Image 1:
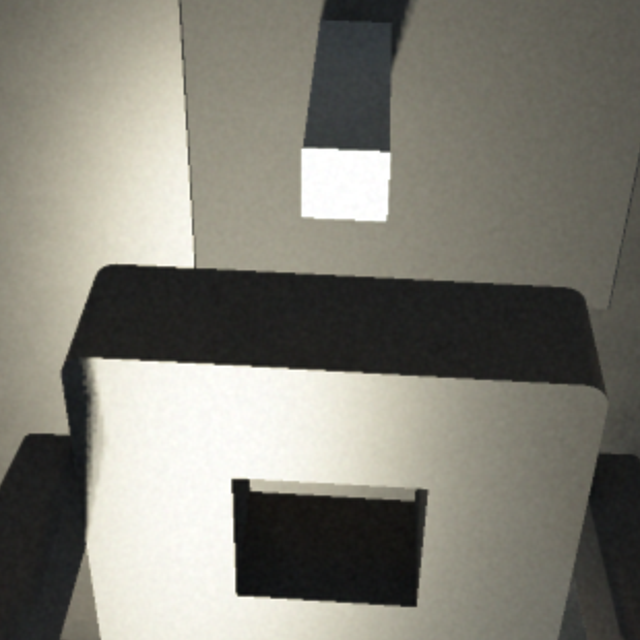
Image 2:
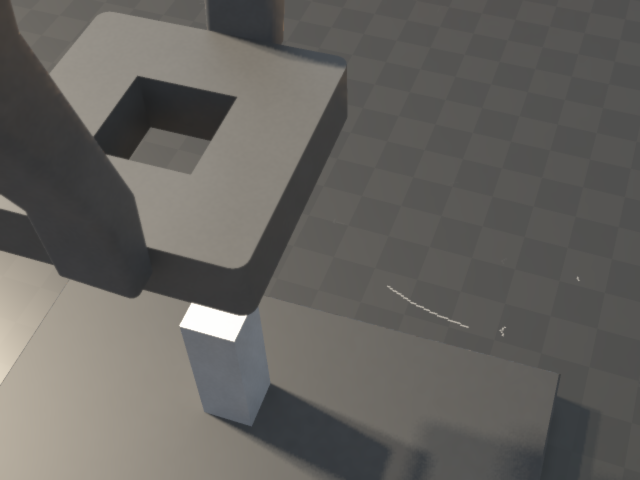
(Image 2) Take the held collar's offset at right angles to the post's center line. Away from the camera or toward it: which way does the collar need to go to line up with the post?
toward
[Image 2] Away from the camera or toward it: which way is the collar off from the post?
away
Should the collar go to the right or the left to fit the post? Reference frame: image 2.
It should go to the right.
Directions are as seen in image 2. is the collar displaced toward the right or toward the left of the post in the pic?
toward the left
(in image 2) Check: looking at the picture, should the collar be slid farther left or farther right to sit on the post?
Farther right
